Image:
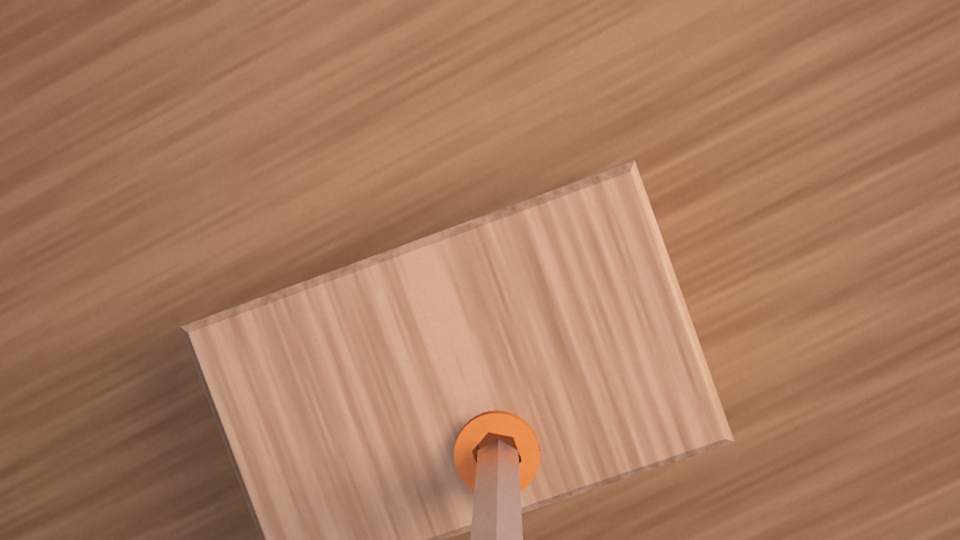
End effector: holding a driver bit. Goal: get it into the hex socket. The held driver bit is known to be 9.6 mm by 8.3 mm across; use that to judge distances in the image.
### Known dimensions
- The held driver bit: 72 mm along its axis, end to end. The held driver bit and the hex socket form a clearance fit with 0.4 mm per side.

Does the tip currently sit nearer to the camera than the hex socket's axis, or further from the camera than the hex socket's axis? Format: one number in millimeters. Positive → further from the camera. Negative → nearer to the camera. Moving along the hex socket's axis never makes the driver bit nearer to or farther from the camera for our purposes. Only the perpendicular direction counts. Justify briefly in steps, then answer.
Tip at (498, 460), hex socket at (496, 455)
Gap along the axis ≈ 0.5 mm
Pushed straight in, it lands at (498, 459)
Its miss has a component of 3.9 px further from the camera
Scale that way ≈ 4.75 px/mm
Offset = 3.9 / 4.75 = 0.8 mm
So: +0.8
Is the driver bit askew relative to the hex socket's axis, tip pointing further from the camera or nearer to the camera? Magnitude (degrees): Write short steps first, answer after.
If it were straight, the driver bit would be seen about 16° from end-on
It's seen about 21° from end-on
Its tail end leans 21 - 16 = 5° further from the camera, so its tip points nearer to the camera
So: Nearer, 5°
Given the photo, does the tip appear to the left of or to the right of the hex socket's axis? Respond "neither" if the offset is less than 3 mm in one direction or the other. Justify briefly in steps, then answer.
Tip at (498, 460), hex socket at (496, 455)
Gap along the axis ≈ 0.5 mm
Pushed straight in, it lands at (498, 459)
Its miss has a component of 1.8 px to the right
Scale that way ≈ 4.84 px/mm
Offset = 1.8 / 4.84 = 0.4 mm
So: neither
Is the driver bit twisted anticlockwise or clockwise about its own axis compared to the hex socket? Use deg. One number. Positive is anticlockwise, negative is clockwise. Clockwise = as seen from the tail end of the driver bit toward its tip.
-20
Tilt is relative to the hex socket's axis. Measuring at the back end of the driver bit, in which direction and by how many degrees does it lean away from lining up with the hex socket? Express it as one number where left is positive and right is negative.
-2°
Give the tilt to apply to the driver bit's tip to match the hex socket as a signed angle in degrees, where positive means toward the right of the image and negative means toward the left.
+2°
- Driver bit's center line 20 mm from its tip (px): (497, 501)
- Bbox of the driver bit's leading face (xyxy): [480, 442, 515, 478]
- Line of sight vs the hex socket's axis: 16°
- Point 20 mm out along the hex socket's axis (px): (492, 486)
